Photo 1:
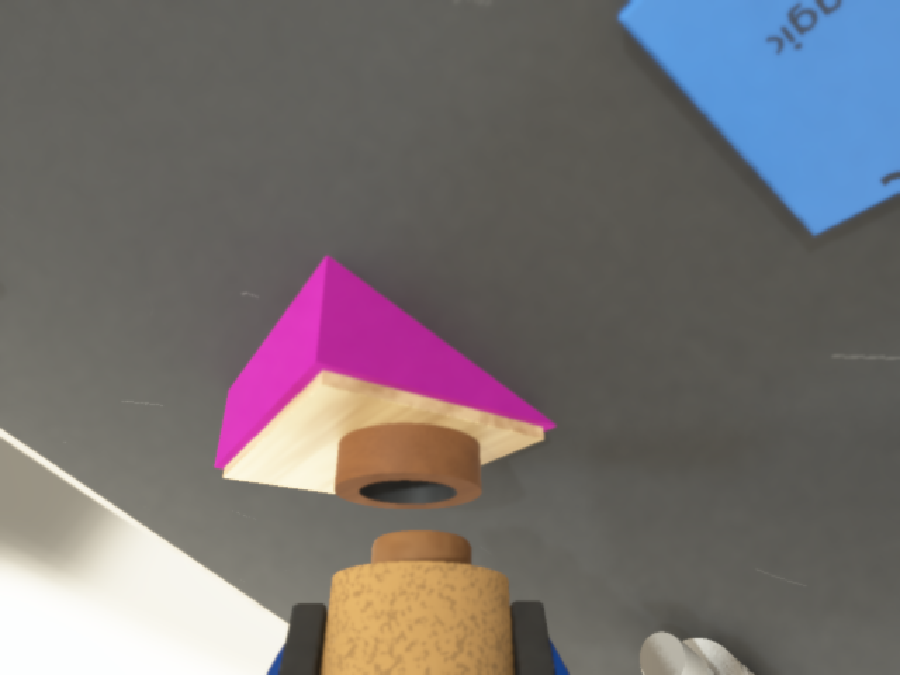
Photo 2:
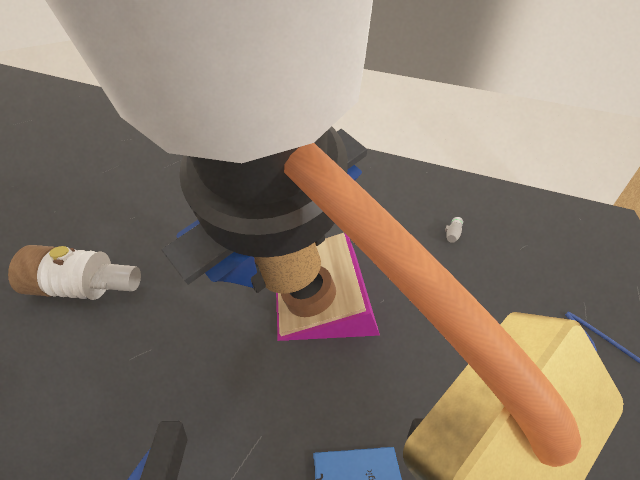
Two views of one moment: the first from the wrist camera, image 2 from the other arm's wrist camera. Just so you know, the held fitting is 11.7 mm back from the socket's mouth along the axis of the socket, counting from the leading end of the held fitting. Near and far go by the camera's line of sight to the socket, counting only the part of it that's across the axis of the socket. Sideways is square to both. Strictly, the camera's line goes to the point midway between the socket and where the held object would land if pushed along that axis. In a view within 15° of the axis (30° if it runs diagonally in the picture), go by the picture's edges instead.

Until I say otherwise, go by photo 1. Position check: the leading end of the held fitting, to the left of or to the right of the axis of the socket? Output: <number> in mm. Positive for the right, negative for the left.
3.8
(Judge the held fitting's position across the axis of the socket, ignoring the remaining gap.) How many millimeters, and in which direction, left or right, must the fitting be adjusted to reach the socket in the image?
3.8 mm, left
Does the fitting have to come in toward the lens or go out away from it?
in
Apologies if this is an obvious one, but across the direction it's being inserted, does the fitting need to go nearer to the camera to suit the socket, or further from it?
nearer
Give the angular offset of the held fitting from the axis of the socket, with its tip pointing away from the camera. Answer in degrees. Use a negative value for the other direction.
5
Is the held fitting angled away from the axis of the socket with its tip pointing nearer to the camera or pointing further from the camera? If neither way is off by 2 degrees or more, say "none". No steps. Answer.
further
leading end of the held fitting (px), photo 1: (422, 543)
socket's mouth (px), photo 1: (408, 493)
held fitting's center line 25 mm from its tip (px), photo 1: (418, 663)
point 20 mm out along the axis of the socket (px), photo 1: (405, 580)
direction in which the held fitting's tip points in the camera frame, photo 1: [0.00, -0.81, 0.58]
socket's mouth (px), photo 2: (305, 284)
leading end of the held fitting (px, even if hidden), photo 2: (294, 275)
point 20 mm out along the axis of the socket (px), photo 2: (295, 265)
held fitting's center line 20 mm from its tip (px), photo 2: (285, 256)
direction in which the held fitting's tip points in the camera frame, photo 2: [0.23, 0.69, 0.69]
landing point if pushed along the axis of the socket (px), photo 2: (300, 287)
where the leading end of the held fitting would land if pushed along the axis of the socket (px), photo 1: (423, 494)
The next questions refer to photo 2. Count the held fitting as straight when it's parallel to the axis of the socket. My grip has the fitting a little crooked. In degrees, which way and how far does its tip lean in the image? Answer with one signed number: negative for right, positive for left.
2°
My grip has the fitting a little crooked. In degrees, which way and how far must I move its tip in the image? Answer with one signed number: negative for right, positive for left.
-2°
